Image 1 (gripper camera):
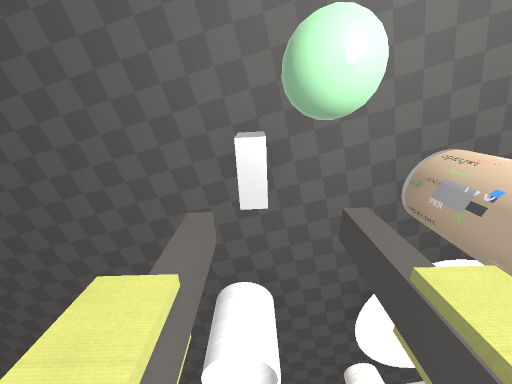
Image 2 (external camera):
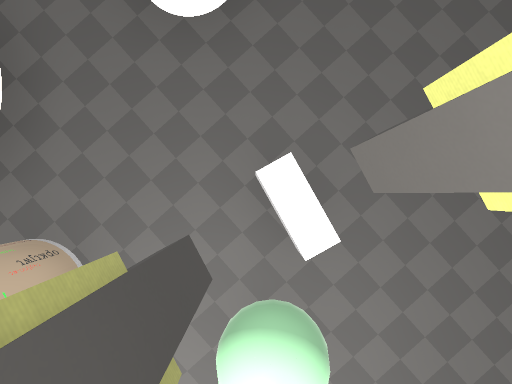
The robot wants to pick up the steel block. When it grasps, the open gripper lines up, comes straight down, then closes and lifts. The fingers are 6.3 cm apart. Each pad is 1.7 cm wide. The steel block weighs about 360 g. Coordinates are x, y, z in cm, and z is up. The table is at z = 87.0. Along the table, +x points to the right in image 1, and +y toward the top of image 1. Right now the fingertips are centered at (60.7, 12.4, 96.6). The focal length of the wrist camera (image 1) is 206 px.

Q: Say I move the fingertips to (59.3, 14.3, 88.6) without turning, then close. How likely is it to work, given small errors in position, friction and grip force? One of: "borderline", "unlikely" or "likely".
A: likely

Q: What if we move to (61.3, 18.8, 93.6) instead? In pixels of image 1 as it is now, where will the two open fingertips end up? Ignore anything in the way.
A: (227, 91) and (347, 87)

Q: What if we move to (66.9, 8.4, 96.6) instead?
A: (326, 284) and (434, 282)
